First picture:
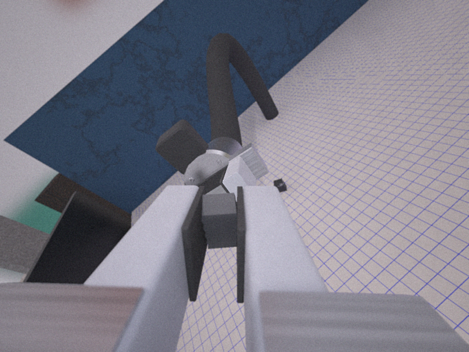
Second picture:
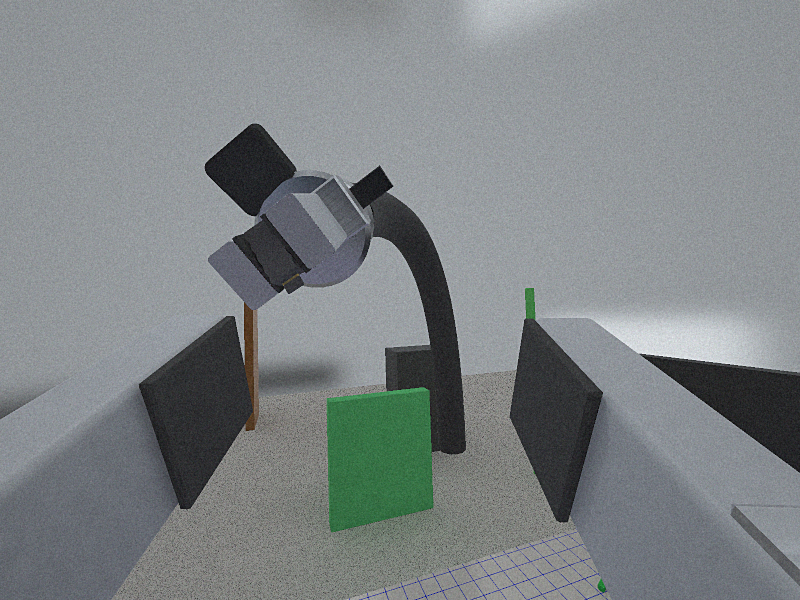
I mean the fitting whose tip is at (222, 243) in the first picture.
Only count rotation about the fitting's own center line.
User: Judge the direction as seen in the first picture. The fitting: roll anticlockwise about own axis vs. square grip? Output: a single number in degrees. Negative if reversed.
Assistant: 6
